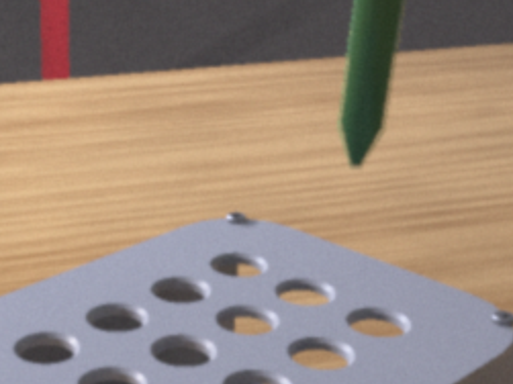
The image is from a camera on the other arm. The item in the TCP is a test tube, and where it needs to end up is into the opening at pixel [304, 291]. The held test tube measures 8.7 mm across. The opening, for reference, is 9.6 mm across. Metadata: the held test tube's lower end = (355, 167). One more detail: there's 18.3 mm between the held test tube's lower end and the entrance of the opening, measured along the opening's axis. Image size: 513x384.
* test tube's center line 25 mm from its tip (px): (374, 35)
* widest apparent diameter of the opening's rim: 53 px
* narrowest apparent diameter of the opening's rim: 23 px
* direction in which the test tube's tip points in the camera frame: [-0.03, 0.87, 0.49]
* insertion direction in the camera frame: [0.00, 0.89, 0.45]
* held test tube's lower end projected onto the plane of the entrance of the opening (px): (345, 256)
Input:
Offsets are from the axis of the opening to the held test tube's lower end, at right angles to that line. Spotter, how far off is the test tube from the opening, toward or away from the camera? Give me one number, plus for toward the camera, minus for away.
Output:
-17.2 mm
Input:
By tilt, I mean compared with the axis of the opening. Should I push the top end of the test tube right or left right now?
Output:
Left
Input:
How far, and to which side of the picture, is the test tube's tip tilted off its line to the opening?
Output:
2° to the left
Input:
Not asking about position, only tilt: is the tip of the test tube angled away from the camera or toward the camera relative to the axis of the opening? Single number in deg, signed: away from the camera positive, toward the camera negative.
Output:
2
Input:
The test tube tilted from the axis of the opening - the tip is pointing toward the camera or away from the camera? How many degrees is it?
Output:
away, 2°
